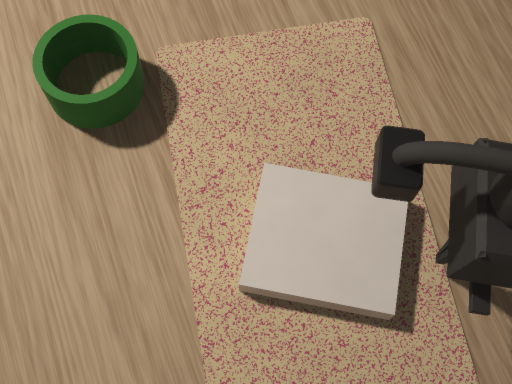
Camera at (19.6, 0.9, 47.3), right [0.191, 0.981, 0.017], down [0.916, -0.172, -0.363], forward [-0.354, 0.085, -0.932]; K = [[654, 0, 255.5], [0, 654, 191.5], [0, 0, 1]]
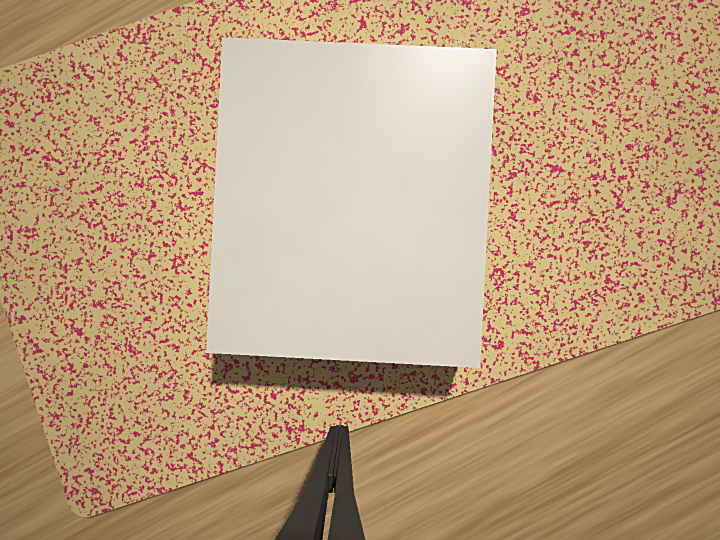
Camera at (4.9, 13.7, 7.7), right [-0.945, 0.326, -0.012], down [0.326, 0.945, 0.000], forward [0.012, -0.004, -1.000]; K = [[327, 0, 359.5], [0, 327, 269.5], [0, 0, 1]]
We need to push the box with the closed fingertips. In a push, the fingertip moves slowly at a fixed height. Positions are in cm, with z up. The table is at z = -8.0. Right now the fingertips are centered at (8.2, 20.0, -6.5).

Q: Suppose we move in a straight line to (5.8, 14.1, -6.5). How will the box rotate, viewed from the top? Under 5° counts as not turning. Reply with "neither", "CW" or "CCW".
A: neither

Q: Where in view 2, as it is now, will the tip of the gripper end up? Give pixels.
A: (348, 285)
